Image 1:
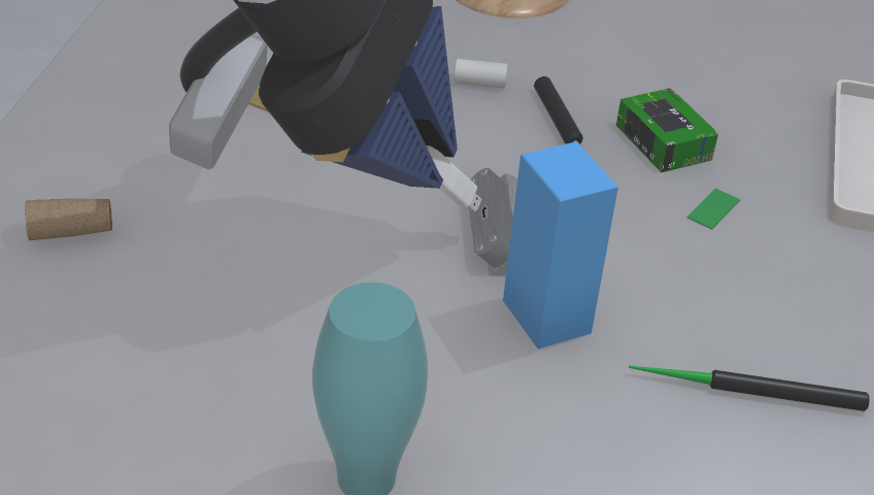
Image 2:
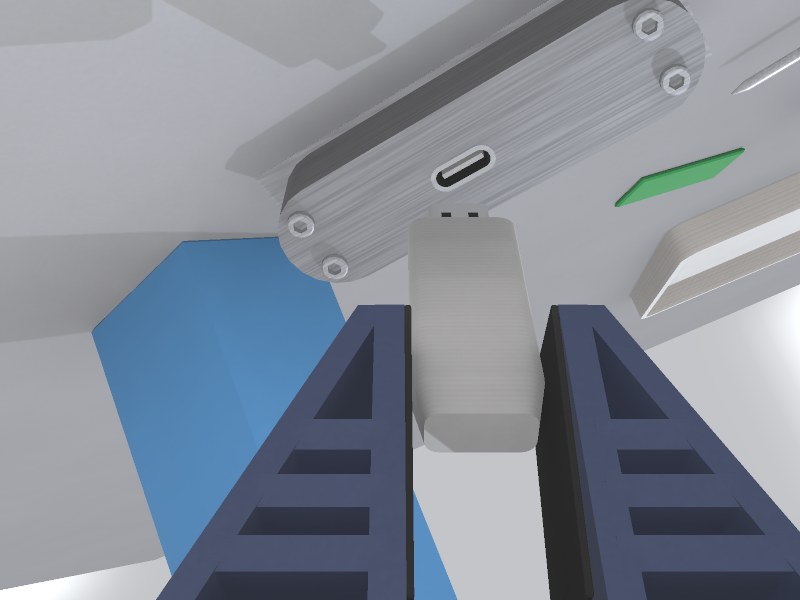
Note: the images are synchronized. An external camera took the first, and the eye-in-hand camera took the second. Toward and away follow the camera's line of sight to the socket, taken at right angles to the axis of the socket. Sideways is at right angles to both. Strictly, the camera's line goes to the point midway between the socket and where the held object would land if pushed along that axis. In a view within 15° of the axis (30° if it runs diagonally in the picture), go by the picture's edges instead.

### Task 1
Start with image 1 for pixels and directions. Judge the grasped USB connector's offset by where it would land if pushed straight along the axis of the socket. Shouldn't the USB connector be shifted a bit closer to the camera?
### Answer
No

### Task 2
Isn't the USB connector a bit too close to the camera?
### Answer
Yes

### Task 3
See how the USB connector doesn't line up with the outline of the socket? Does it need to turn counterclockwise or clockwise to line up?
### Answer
counterclockwise

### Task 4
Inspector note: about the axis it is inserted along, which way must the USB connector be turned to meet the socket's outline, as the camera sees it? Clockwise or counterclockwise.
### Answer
counterclockwise
